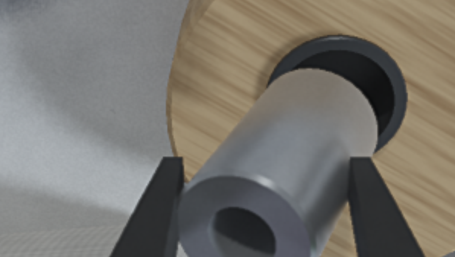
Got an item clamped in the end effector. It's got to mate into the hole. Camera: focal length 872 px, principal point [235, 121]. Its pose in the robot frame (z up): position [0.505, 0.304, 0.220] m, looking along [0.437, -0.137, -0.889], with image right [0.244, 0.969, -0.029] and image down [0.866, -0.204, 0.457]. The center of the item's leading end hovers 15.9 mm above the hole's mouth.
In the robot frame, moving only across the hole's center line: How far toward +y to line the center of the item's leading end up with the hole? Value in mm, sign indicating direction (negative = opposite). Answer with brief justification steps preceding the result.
Move to the right ≈ 5.1 mm, along [0.07, 1.00, 0.00]
Move further from the camera ≈ 3.2 mm, along [1.00, -0.07, 0.00]
y: 5.1 × 1.0 + 3.2 × -0.07 = 4.9 mm
Answer: 4.9
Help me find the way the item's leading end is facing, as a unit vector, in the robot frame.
[0.07, 0.34, -0.94]
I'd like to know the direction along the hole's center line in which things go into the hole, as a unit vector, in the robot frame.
[0.00, 0.00, -1.00]
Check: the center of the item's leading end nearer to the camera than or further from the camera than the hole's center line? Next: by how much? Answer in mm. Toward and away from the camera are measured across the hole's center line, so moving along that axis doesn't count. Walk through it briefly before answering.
Leading end at [316, 125], hole at [336, 103]
Gap along the axis ≈ 15.9 mm
Pushed straight in, it lands at [313, 95]
Its miss has a component of 11.9 px nearer to the camera
Scale that way ≈ 3.76 px/mm
Offset = 11.9 / 3.76 = 3.2 mm
Answer: Nearer, 3.2 mm
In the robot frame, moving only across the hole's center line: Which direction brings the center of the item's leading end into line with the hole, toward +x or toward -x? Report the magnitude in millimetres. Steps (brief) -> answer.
Move to the right ≈ 5.1 mm, along [0.07, 1.00, 0.00]
Move further from the camera ≈ 3.2 mm, along [1.00, -0.07, 0.00]
x: 5.1 × 0.07 + 3.2 × 1.0 = 3.6 mm
Answer: +x, 3.6 mm
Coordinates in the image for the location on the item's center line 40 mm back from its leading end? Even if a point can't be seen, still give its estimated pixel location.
[252, 222]
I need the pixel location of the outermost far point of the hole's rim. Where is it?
[342, 154]
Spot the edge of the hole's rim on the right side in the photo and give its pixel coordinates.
[394, 95]
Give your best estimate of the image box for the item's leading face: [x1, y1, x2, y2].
[258, 68, 377, 179]
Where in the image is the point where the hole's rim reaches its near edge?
[328, 50]
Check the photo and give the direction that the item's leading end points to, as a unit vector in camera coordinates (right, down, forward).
[0.37, -0.44, 0.82]
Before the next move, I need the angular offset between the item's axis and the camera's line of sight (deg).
32°
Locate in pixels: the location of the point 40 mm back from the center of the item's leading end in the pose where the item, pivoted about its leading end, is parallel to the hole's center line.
[328, 227]
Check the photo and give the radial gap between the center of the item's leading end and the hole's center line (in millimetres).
6.0 mm
